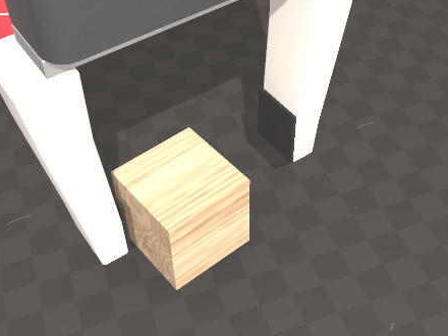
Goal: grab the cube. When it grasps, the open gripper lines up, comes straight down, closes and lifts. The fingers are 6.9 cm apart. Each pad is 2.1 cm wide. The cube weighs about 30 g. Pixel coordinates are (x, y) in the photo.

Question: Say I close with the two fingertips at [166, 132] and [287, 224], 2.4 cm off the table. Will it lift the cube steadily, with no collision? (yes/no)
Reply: yes
